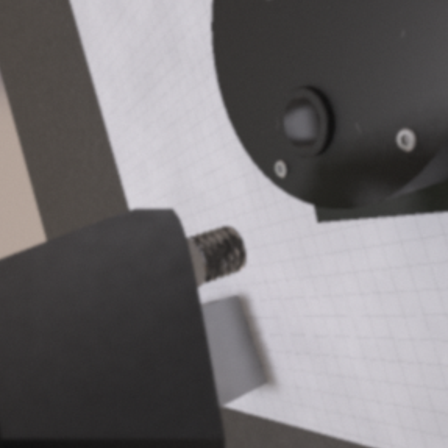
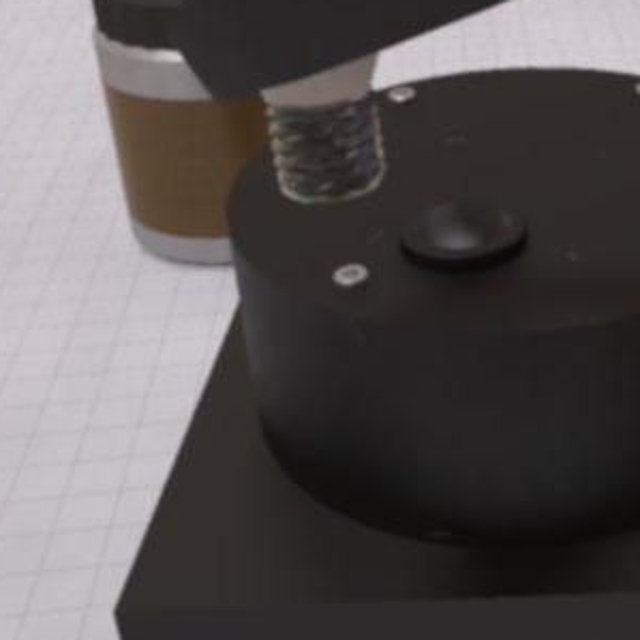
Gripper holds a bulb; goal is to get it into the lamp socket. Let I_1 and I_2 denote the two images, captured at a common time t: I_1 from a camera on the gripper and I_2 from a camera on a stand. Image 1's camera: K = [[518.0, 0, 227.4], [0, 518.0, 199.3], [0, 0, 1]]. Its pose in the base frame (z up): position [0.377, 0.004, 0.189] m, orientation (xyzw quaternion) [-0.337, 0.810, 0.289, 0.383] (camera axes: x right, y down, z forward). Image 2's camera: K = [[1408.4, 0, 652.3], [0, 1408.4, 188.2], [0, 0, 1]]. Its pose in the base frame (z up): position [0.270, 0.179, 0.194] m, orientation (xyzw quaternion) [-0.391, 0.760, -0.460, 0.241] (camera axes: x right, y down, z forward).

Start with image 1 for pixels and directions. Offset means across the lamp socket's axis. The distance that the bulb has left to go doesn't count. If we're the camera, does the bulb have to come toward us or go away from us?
toward us

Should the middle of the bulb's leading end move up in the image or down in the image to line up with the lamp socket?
Up
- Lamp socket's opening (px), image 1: (301,123)
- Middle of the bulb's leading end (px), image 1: (233,247)
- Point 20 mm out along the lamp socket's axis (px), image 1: (245,132)
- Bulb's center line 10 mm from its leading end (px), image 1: (204,257)
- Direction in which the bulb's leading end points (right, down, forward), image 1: [0.83, -0.22, 0.51]
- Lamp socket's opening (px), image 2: (462,224)
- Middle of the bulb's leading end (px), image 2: (333,180)
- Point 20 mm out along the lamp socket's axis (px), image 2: (453,108)
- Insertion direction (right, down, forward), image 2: [0.01, 0.89, 0.46]
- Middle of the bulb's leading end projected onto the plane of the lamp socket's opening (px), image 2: (352,332)
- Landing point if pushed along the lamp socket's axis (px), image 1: (295,228)
